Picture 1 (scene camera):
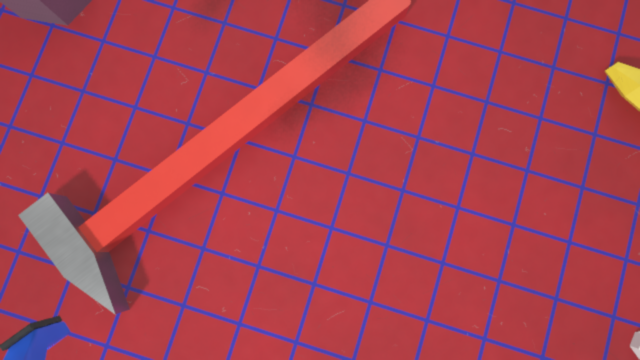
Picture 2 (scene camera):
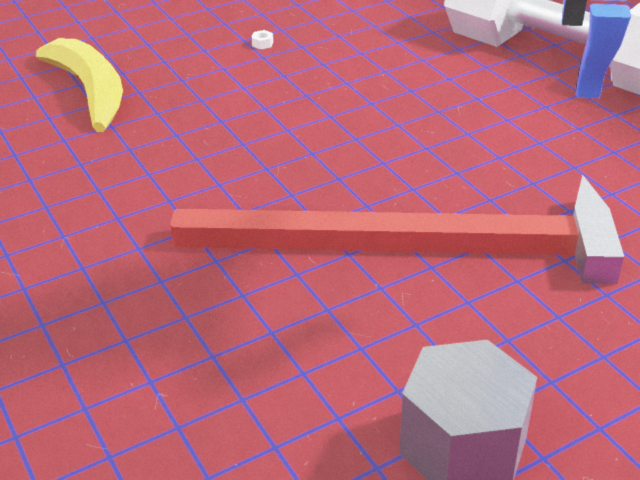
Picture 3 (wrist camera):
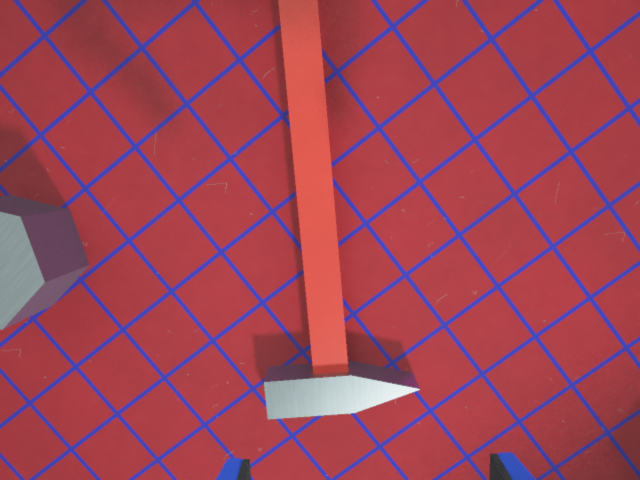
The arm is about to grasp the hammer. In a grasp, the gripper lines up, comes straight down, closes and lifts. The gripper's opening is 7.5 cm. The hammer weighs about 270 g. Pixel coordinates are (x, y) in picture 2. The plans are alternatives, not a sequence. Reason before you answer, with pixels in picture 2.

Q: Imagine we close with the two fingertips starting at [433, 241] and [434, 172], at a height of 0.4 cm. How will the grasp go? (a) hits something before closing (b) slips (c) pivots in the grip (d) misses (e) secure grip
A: Way in: a finger hits the hammer at [443, 228].
Answer: a

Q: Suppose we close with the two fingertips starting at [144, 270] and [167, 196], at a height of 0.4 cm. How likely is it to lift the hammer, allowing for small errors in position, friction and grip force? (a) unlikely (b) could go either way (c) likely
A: Way in: clear.
Between the pads: nothing. They close 0.5 cm to the side of it.
Answer: a

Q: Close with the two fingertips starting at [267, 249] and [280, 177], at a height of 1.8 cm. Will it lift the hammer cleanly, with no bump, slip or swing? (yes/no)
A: Way in: clear.
Between the pads: nothing. They close 0.2 cm short of it.
Answer: no

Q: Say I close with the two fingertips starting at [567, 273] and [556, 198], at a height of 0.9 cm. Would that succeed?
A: Way in: clear.
The fingers overlap it by 0.7 cm from their tips.
Width at the pads: 1.9 cm
Once gripped, the pads press on it head-on.
Weight: about 270 g
Center of mass: [555, 234], 0.5 cm horizontally from the middle of where it's gripped
The pads can hold that.
Answer: Yes

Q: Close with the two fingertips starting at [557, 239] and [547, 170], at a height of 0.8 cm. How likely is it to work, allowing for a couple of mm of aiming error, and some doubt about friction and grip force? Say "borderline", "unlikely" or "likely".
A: Way in: a finger hits the hammer at [568, 230].
Answer: unlikely
